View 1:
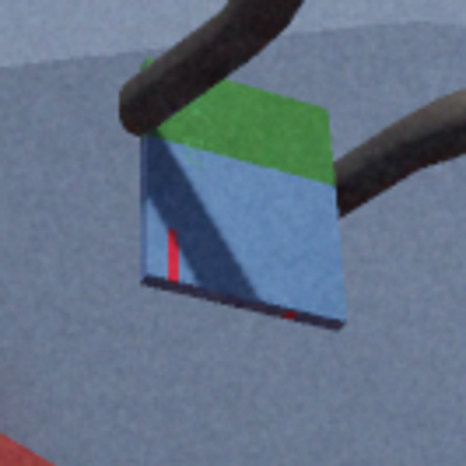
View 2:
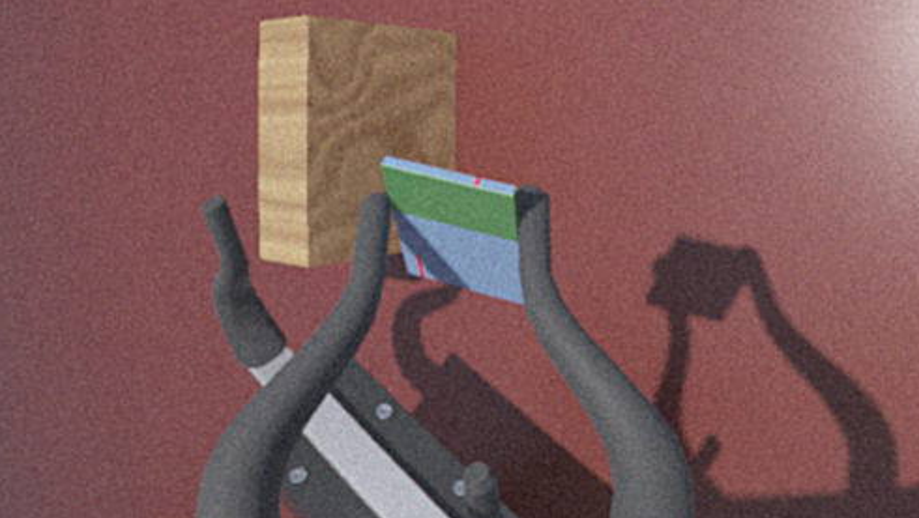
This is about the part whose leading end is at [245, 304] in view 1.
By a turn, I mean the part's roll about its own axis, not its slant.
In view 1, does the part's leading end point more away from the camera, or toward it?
toward
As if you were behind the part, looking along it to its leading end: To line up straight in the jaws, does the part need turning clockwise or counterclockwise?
counterclockwise
